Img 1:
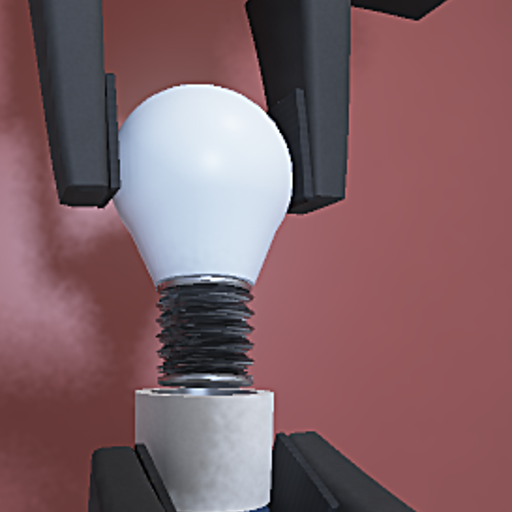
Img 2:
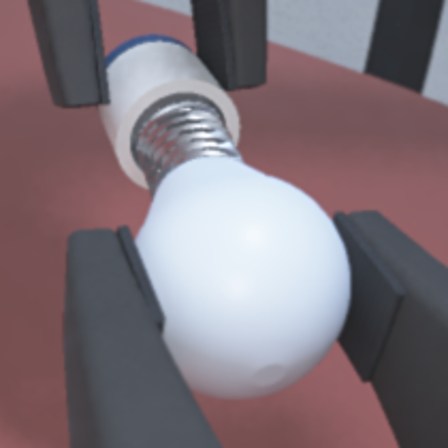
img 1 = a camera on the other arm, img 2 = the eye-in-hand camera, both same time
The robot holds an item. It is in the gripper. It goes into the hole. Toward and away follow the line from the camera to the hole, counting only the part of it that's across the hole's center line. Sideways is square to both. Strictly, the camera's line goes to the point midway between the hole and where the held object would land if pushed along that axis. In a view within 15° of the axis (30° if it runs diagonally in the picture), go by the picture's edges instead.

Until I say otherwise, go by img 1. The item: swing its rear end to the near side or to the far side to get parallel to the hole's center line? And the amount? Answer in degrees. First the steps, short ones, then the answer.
If it were straight, the item would be seen about 87° from end-on
It's seen about 94° from end-on
Its rear end leans 94 - 87 = 7° to the far side, so its leading end points to the near side
=> near side, 7°
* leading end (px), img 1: (205, 385)
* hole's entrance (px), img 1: (204, 391)
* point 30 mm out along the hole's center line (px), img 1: (200, 213)
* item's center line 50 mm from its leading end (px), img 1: (196, 110)
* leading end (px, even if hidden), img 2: (181, 138)
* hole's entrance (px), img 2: (179, 138)
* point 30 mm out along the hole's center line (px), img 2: (233, 234)
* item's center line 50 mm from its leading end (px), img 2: (262, 357)
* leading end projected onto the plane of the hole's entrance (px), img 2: (179, 135)
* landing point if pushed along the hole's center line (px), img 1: (205, 391)
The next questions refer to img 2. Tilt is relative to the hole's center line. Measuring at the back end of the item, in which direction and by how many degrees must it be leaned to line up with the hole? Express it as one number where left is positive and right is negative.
-5°
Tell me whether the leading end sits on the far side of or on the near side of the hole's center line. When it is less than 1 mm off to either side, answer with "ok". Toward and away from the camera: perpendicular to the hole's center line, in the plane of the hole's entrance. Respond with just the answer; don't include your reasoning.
ok
